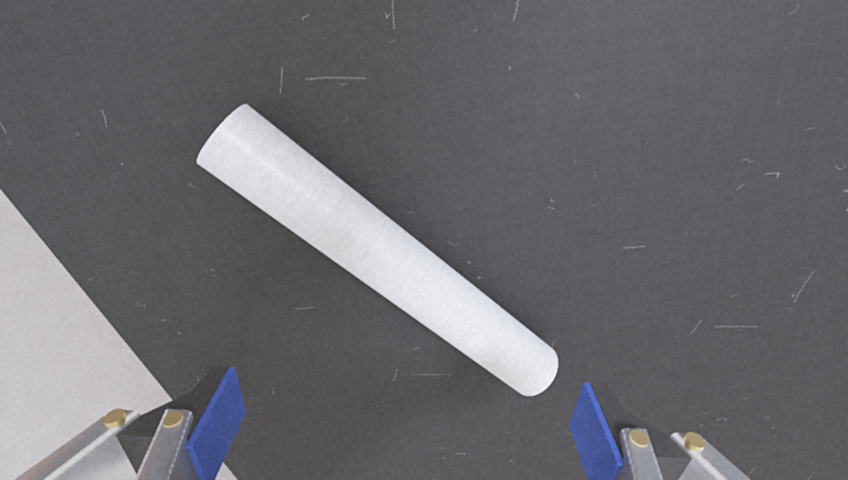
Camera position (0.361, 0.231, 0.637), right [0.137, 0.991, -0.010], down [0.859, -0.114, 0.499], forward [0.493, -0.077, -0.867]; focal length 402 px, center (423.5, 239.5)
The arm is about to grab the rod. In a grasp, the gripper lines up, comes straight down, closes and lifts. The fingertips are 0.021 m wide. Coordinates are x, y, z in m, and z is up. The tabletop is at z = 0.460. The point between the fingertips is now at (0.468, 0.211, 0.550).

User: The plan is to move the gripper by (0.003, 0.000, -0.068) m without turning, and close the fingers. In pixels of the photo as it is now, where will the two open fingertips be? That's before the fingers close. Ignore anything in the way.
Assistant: (301, 275) and (529, 286)

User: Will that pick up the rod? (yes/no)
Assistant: no
